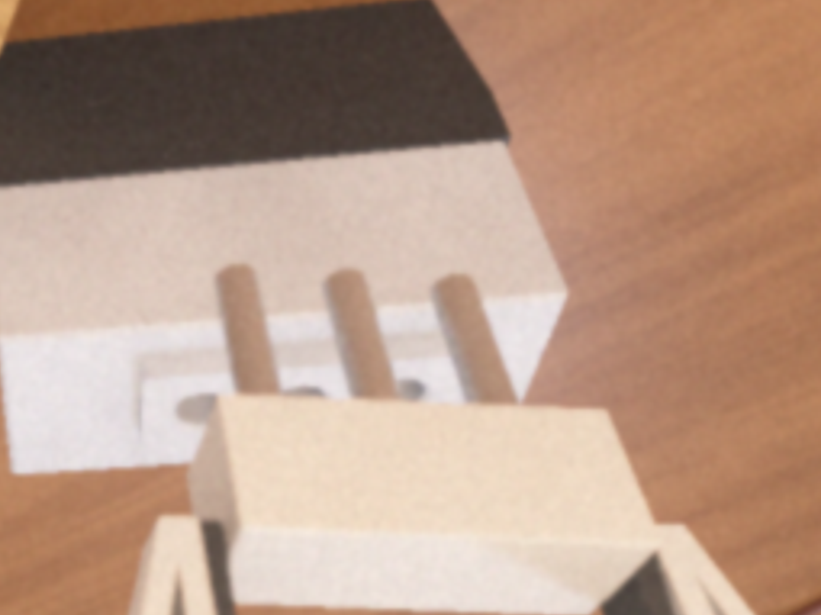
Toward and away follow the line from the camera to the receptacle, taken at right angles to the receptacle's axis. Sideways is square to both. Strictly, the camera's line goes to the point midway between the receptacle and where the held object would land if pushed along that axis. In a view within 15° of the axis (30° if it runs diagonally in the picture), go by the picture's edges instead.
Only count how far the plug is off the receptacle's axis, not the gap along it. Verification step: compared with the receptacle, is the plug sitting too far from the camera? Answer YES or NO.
NO
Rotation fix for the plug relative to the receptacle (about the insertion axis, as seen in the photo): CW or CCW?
CCW
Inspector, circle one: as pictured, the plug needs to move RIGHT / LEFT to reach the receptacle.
Left
